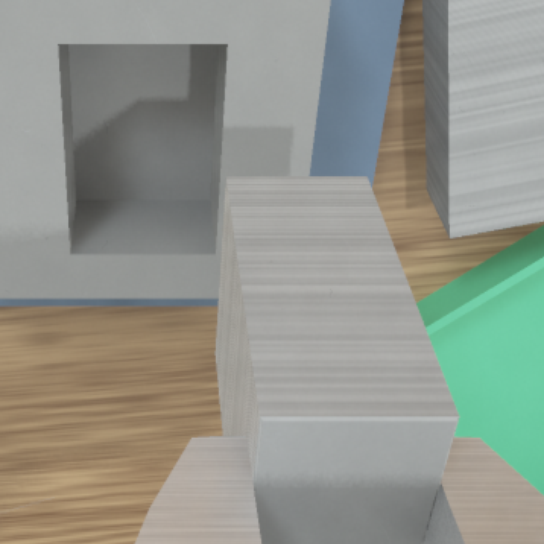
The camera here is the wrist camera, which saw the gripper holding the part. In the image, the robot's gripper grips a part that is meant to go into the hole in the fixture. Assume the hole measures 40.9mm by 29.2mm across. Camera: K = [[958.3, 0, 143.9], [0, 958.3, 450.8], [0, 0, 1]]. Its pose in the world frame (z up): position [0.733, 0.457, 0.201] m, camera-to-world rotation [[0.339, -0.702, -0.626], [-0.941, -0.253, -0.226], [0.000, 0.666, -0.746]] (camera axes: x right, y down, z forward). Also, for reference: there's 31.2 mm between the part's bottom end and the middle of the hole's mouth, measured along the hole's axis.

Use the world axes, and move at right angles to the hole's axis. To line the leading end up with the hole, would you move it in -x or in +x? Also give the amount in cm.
-x, 0.30 cm
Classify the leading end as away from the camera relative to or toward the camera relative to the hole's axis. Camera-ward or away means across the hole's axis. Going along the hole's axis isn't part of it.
Away
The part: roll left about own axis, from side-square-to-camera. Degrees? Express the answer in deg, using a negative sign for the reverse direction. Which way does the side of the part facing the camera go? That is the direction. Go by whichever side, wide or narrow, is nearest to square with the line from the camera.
-16
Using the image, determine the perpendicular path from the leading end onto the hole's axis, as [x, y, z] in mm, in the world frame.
[-3.0, 24.1, 0.0]
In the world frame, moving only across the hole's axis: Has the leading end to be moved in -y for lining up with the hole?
No
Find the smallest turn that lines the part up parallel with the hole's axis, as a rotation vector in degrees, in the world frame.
[0, 0, 0]
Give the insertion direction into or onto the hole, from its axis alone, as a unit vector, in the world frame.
[0.00, 0.00, -1.00]
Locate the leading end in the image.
(285, 270)
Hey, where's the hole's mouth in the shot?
(142, 157)
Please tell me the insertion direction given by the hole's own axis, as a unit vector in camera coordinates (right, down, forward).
[0.00, -0.67, 0.75]
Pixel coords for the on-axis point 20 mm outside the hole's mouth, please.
(142, 208)
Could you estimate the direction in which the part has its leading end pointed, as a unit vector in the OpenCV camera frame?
[0.00, -0.67, 0.75]
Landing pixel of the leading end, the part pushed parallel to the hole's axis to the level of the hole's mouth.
(267, 183)
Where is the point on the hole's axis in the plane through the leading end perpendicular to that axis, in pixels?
(142, 241)
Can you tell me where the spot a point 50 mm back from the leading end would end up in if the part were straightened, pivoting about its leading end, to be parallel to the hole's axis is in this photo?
(329, 477)
